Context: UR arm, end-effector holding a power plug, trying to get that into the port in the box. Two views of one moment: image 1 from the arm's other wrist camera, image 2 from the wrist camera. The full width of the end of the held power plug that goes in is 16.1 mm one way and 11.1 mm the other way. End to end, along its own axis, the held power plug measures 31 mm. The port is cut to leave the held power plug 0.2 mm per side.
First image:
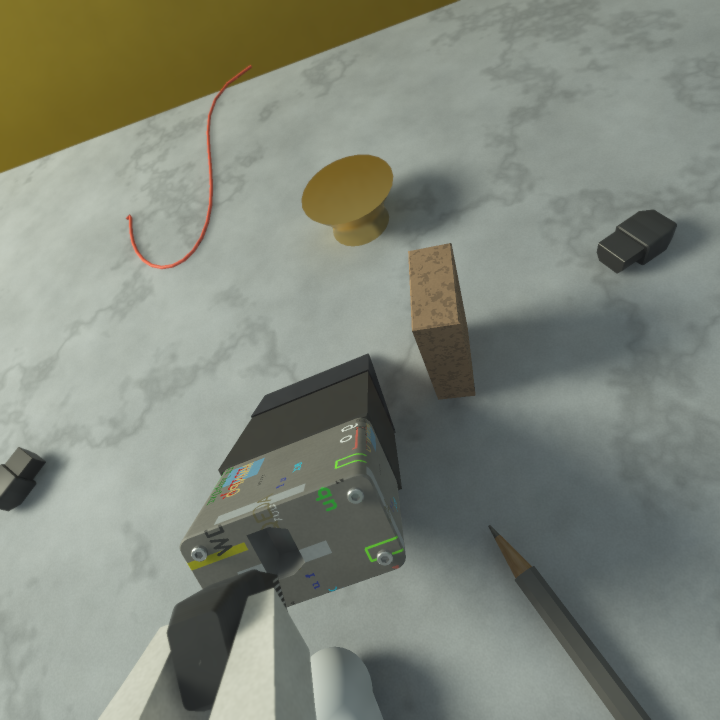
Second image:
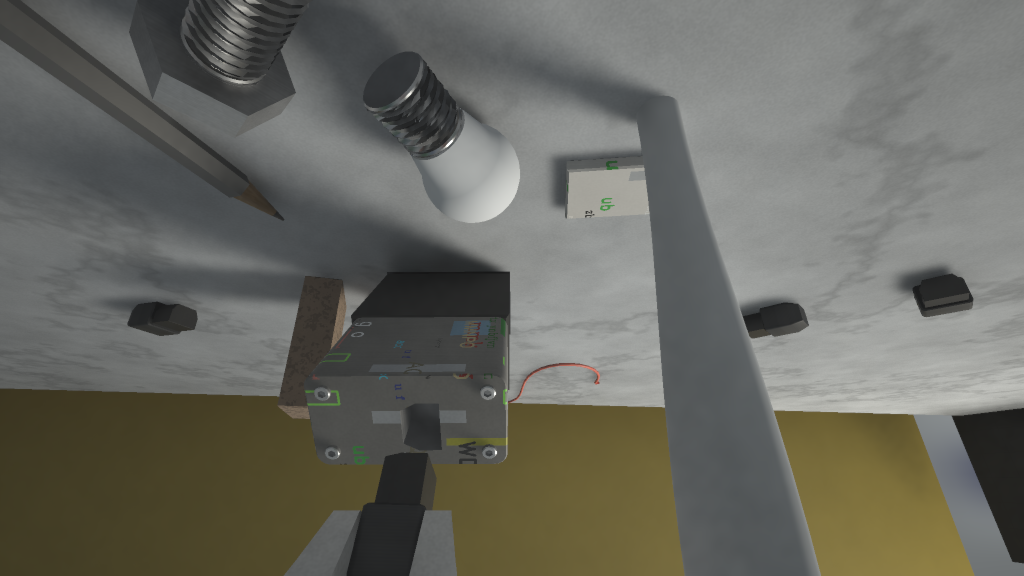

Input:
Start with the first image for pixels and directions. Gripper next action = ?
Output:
Tilt the power plug's tail end 15° right and 23° to the far side, pivoting on its leading end. Shift the power plug 2 mm to the near side. Then slide it straight in.
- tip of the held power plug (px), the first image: (263, 605)
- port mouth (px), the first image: (277, 552)
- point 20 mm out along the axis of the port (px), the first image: (262, 607)
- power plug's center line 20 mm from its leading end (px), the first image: (228, 636)
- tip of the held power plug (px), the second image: (411, 465)
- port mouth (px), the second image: (420, 427)
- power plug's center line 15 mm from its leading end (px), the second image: (399, 530)
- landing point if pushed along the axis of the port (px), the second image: (424, 422)
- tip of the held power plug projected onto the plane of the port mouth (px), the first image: (277, 558)
